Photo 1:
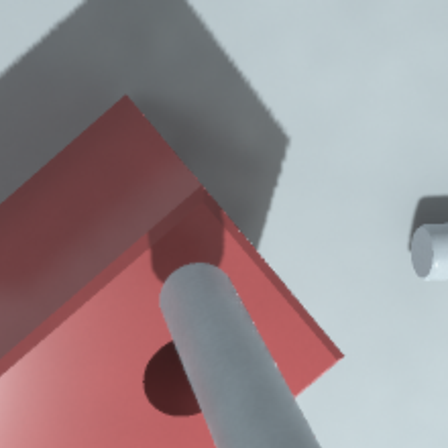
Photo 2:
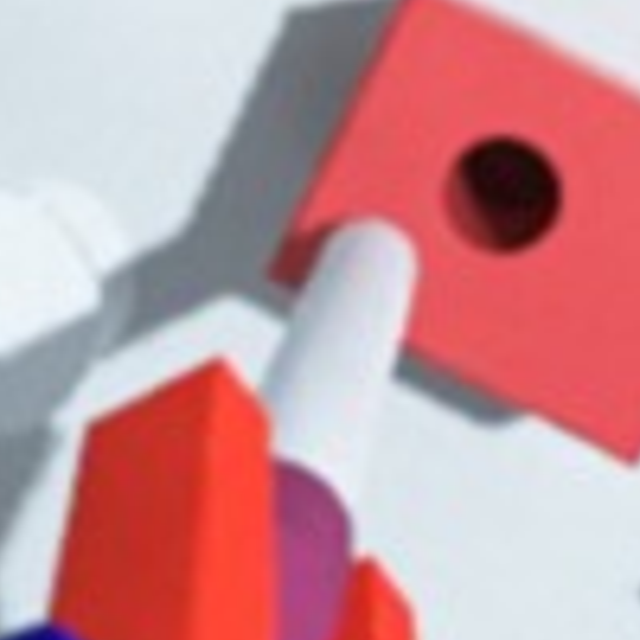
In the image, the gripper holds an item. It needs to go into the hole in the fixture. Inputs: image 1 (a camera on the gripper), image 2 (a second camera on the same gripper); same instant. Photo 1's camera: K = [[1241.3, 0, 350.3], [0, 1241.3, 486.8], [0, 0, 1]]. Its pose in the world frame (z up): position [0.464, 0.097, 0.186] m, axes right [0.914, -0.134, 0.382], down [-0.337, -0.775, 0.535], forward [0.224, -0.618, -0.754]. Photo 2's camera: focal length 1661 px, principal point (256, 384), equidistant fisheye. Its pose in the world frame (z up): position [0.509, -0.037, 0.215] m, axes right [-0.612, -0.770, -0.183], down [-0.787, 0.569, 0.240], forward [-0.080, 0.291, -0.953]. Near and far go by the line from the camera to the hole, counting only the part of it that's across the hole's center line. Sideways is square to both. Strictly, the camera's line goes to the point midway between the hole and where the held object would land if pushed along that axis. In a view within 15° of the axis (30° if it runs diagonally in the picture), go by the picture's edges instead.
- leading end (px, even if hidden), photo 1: (196, 296)
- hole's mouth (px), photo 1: (187, 377)
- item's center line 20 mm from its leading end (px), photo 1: (222, 351)
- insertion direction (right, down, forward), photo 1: [-0.38, -0.54, 0.75]
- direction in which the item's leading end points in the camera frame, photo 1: [-0.29, -0.52, 0.80]
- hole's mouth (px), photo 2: (502, 195)
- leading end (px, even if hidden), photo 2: (368, 265)
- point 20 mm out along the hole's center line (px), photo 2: (495, 217)
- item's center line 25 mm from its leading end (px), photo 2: (345, 327)
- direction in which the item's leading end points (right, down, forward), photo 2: [0.17, -0.34, 0.93]
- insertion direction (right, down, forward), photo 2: [0.18, -0.24, 0.95]
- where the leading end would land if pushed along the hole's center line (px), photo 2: (375, 256)
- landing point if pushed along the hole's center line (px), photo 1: (184, 278)

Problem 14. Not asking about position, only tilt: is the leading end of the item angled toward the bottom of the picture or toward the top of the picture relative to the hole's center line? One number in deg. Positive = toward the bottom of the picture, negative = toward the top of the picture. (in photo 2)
-6

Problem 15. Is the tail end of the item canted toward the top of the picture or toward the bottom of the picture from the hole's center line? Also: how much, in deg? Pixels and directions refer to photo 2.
6 degrees down

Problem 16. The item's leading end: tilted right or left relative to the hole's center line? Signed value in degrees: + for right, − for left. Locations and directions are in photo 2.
-1

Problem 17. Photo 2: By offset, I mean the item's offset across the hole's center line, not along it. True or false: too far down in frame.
True
